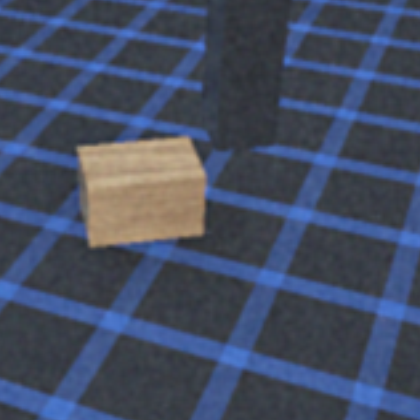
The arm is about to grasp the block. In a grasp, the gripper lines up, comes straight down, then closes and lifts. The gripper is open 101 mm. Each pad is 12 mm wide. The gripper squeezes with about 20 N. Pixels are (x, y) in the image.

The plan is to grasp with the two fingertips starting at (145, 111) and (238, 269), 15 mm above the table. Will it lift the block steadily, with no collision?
Yes
